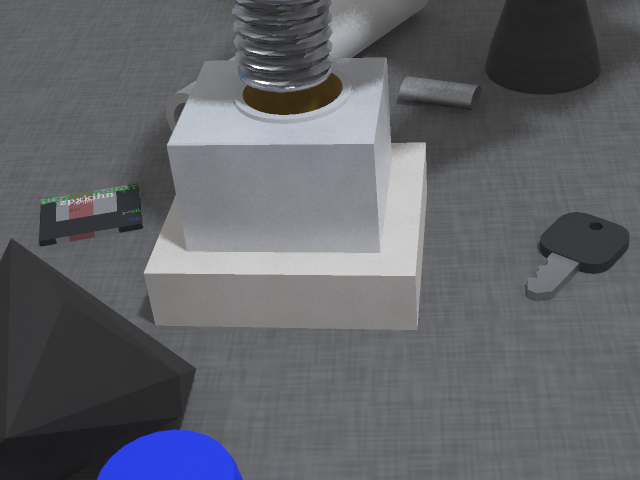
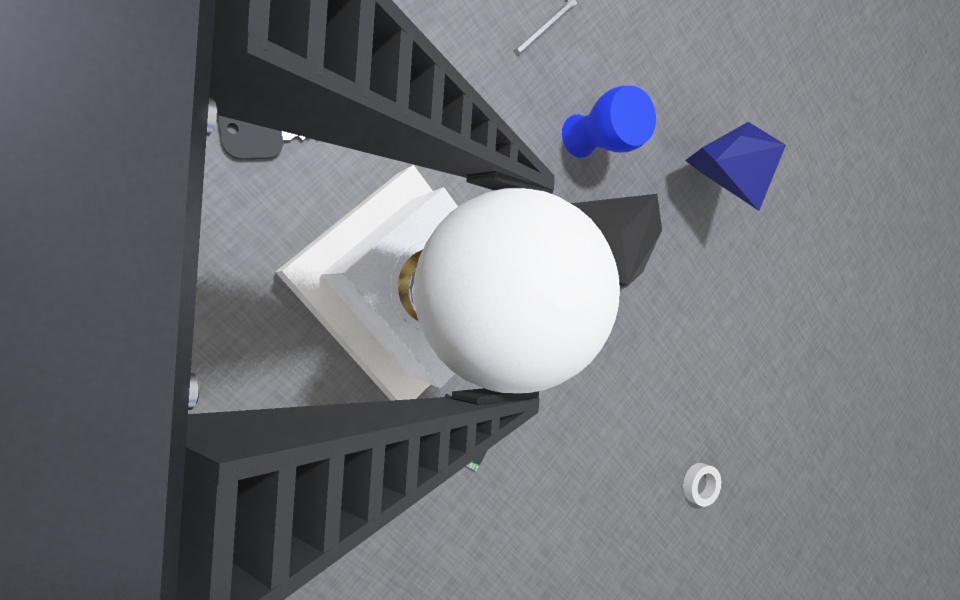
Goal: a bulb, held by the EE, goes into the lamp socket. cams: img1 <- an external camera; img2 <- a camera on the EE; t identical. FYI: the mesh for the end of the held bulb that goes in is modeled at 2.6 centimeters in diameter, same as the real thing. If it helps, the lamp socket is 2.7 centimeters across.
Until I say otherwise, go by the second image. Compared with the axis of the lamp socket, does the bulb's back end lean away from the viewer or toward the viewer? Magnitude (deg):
toward, 4.6 degrees
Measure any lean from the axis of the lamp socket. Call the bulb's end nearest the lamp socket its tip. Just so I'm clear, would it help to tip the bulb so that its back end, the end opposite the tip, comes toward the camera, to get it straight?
No
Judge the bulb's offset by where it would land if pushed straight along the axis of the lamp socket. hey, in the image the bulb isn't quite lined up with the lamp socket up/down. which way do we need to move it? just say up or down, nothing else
up
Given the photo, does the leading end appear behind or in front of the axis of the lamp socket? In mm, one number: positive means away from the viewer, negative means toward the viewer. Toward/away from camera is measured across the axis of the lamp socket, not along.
1.1
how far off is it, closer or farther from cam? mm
farther, 1.1 mm
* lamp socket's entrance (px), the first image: x=292, y=89
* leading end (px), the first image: x=284, y=73
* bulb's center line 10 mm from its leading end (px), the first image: x=283, y=37
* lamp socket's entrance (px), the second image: x=435, y=286
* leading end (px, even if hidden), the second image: x=443, y=290
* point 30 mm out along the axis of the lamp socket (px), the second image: x=473, y=286
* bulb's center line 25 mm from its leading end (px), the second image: x=470, y=290
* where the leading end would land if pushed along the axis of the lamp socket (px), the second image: x=438, y=290
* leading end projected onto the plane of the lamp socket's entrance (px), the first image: x=286, y=90
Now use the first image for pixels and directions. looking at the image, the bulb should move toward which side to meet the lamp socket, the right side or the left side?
the right side
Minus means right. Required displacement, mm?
-1.6 mm
